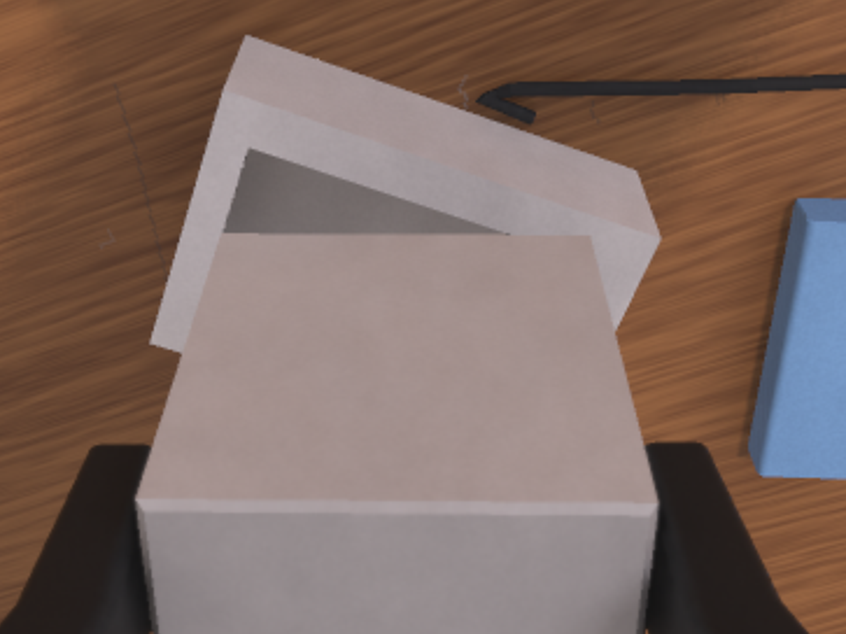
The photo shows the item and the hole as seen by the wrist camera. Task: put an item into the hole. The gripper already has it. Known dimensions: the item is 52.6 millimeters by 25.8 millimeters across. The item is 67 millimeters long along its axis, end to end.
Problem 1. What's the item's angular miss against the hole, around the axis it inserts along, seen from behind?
19 degrees counterclockwise

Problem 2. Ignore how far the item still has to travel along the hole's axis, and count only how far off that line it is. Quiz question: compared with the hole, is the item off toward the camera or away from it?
Toward it

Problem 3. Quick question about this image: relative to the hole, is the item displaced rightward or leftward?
It's displaced rightward.

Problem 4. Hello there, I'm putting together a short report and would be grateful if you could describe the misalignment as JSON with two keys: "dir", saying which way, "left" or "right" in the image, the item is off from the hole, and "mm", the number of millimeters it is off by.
{"dir": "right", "mm": 1.8}

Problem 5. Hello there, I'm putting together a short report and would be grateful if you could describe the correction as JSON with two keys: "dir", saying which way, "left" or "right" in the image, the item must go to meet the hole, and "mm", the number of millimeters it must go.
{"dir": "left", "mm": 1.8}
